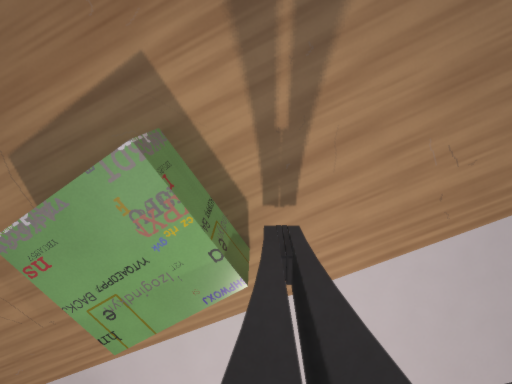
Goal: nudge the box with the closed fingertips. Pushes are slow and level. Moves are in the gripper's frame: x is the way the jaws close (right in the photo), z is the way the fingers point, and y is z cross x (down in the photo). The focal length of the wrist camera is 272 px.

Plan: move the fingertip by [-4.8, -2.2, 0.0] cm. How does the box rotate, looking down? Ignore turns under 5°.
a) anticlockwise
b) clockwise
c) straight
a
